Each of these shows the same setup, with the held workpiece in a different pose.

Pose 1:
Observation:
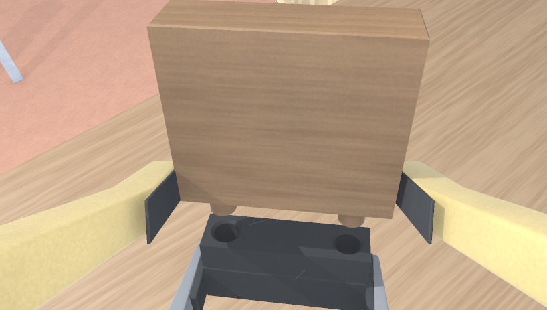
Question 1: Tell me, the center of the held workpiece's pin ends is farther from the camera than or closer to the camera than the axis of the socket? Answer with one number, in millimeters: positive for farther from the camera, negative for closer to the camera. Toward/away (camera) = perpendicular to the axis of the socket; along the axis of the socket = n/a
0
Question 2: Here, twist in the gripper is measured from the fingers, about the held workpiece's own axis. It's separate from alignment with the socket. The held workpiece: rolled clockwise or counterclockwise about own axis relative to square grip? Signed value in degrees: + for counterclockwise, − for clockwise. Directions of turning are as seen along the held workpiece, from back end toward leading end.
-7
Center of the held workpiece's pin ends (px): (286, 213)
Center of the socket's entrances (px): (286, 236)

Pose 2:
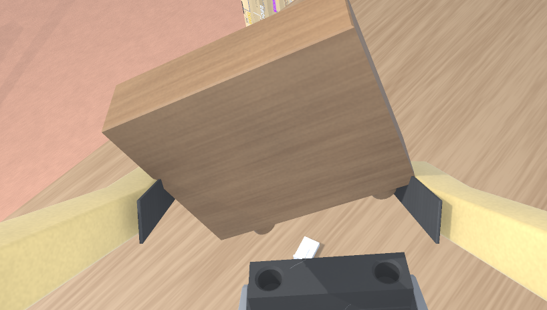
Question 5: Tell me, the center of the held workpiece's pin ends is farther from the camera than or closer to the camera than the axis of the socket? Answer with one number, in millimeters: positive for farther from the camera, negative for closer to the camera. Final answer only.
7
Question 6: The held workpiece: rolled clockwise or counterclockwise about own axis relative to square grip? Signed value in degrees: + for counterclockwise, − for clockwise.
2
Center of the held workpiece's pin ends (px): (322, 207)
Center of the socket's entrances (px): (327, 274)
